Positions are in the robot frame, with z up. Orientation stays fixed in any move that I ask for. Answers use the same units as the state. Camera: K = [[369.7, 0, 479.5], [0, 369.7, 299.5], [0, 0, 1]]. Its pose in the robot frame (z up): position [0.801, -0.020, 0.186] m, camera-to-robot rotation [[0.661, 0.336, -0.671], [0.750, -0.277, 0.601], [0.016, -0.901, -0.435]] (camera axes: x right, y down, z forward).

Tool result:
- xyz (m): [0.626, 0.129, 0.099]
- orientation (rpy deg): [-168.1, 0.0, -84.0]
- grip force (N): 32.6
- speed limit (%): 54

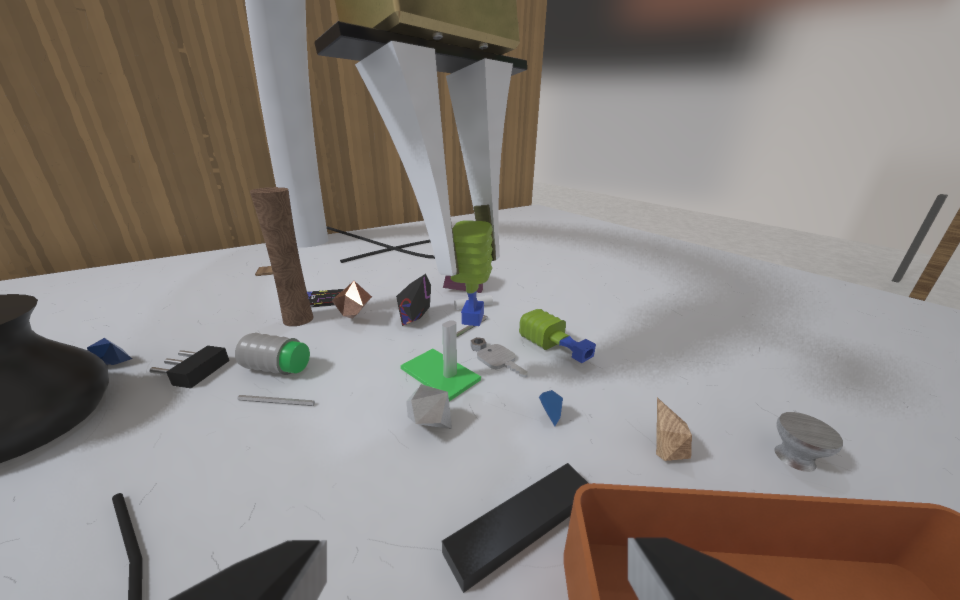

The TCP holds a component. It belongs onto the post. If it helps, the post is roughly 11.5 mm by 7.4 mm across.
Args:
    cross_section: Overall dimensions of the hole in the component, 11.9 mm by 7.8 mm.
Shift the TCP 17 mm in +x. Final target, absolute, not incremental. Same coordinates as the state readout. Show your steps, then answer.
Now at [0.626, 0.129, 0.099]
Move by [0.017, 0.000, 0.000]
x: 0.626 + 0.017 = 0.643
y: 0.129 + 0.000 = 0.129
z: 0.099 + 0.000 = 0.099
=> [0.643, 0.129, 0.099]
